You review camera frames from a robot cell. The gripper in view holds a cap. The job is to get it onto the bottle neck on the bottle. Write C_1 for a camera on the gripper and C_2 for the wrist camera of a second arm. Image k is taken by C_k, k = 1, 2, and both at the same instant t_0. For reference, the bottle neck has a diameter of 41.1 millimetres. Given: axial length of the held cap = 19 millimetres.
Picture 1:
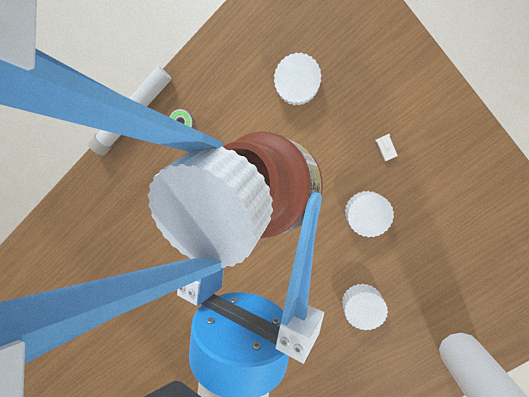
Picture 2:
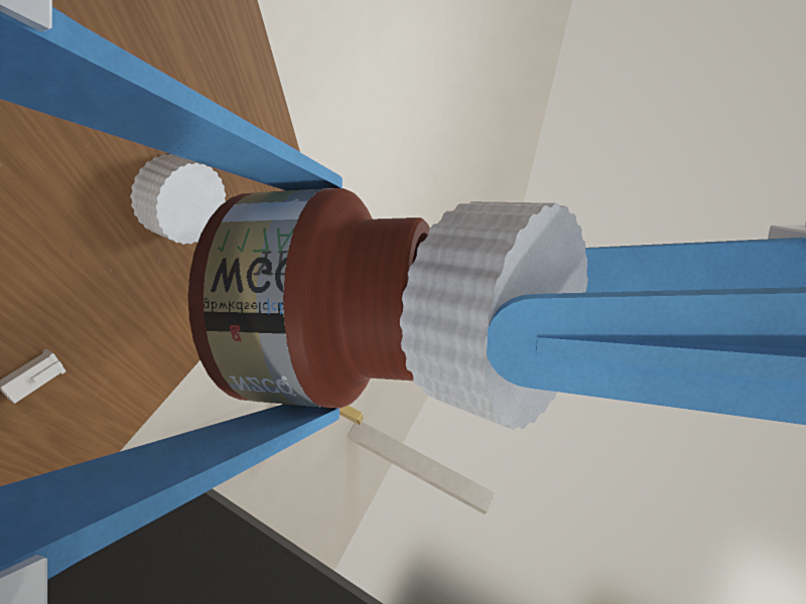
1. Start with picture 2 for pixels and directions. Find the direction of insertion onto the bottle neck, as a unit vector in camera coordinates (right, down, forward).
[-0.97, -0.01, 0.25]

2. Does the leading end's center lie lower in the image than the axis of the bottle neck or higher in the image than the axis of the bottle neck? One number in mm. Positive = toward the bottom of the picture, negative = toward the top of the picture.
0.8

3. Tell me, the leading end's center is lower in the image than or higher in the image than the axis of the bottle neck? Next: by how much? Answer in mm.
0.8 mm lower

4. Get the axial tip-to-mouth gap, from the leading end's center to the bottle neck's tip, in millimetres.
11.2

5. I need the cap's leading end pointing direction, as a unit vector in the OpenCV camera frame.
[-0.74, -0.17, 0.65]

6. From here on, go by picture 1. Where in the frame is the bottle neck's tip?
(237, 184)

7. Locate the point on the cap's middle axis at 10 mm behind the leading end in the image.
(210, 208)

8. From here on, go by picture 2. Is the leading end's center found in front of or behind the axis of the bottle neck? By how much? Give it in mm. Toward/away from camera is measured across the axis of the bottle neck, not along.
5.8 mm in front

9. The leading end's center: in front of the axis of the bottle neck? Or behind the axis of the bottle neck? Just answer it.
in front

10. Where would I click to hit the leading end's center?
(467, 303)

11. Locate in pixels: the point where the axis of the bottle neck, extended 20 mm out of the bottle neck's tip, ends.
(506, 300)

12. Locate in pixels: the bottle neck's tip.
(425, 299)

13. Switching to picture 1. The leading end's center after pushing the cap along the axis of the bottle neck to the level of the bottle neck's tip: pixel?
(236, 196)

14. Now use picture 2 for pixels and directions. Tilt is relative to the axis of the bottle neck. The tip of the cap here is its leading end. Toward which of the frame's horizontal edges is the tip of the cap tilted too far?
Toward the top edge

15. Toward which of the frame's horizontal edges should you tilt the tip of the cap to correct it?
Toward the bottom edge

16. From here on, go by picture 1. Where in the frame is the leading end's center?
(222, 196)

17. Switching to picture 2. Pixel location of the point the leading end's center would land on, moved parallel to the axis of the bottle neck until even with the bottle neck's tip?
(420, 302)

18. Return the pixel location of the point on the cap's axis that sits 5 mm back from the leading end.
(485, 307)

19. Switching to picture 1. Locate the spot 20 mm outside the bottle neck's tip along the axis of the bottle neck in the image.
(211, 182)

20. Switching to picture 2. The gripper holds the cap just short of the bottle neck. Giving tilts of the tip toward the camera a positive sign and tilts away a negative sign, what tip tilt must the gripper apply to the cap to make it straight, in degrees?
+27°

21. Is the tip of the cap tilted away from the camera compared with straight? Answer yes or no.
yes
